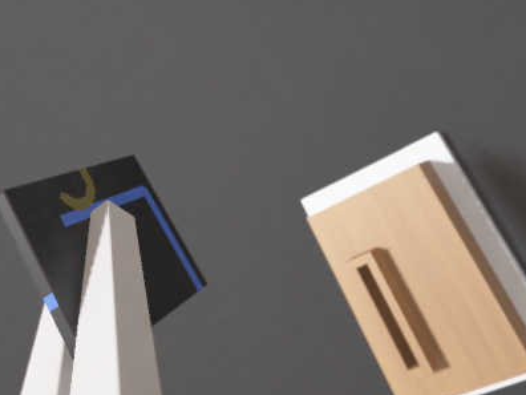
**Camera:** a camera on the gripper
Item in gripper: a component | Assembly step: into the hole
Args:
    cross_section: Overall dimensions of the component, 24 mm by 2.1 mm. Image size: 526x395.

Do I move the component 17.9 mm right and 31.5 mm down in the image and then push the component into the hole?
Not yet. Swing the component's rear end 3° left and 5° up in the image, pivoting on its leading end. Roll it 5° clockwise, as seen from its rear end. Then make that move, and slide it straight in.
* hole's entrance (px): (387, 315)
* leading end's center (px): (165, 220)
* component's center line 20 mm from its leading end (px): (96, 253)
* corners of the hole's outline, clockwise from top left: (356, 268), (366, 263), (419, 366), (408, 370)
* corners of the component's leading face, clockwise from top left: (125, 160), (134, 154), (208, 283), (198, 289)
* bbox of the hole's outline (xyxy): [356, 263, 419, 370]
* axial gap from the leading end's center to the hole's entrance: 74.4 mm
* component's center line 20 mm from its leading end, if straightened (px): (90, 240)
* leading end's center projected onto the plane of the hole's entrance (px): (312, 180)
